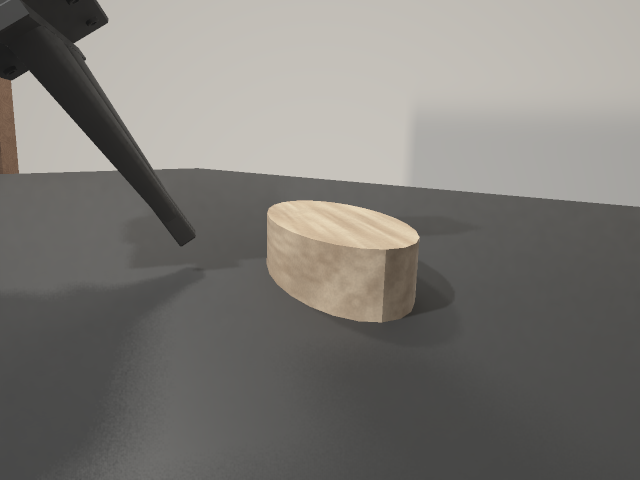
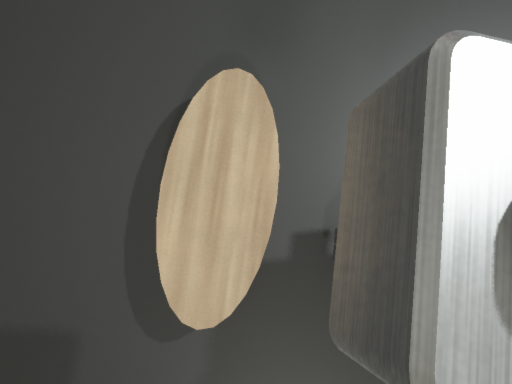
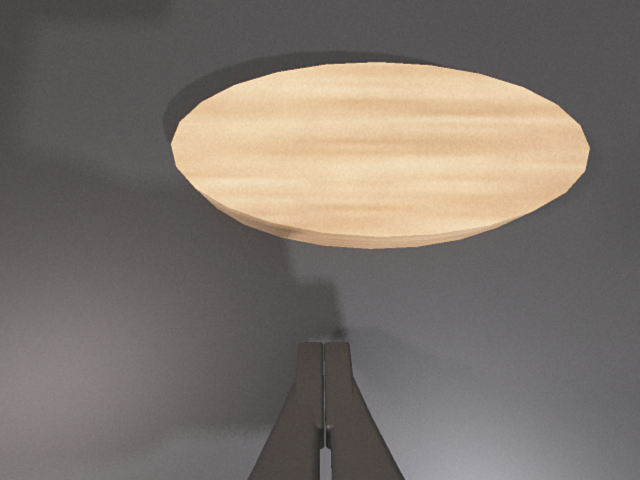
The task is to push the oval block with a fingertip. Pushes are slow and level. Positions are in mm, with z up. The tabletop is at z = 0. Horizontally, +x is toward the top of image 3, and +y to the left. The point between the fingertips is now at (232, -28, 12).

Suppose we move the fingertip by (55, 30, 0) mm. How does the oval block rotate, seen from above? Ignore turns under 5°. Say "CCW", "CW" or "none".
CW
